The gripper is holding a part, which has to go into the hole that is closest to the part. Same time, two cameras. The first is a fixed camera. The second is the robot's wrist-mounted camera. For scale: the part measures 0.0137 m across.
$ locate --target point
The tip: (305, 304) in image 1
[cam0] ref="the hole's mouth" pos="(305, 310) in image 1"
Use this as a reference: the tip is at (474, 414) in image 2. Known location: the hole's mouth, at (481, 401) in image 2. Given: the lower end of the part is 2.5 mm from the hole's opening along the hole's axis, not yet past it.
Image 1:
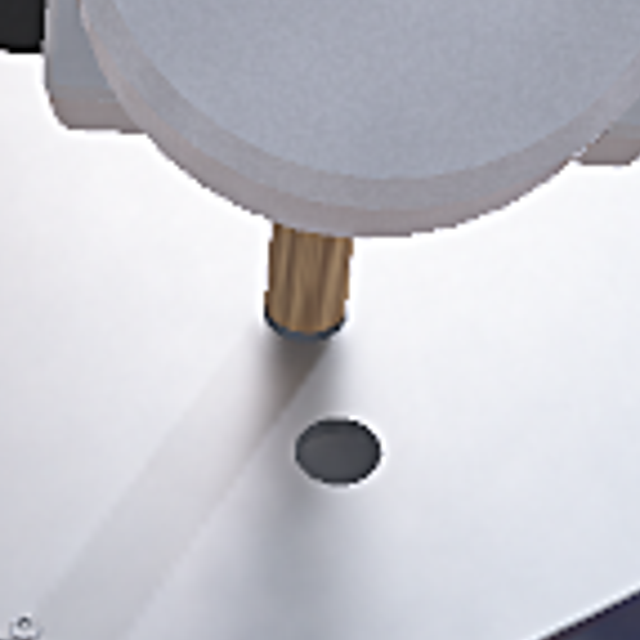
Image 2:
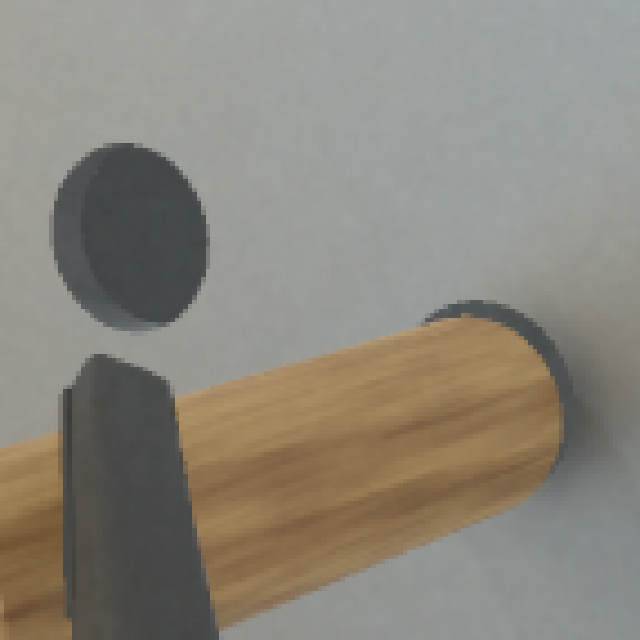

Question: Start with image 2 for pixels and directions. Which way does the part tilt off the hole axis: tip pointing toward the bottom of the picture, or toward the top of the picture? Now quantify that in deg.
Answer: 1° down
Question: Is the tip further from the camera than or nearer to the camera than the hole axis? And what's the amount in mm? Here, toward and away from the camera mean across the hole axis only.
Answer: 0 mm
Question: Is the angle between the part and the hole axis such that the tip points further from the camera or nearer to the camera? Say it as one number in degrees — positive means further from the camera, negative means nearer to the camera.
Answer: +2
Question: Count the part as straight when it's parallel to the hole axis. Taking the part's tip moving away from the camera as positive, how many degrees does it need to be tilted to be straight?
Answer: -2°
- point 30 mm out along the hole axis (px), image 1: (310, 186)
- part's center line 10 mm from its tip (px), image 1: (309, 263)
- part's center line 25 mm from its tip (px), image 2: (293, 479)
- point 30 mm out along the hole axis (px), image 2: (255, 489)
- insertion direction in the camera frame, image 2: [0.57, -0.23, 0.79]
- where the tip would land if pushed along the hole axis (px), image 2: (491, 408)
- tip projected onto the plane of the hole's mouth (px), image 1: (305, 314)
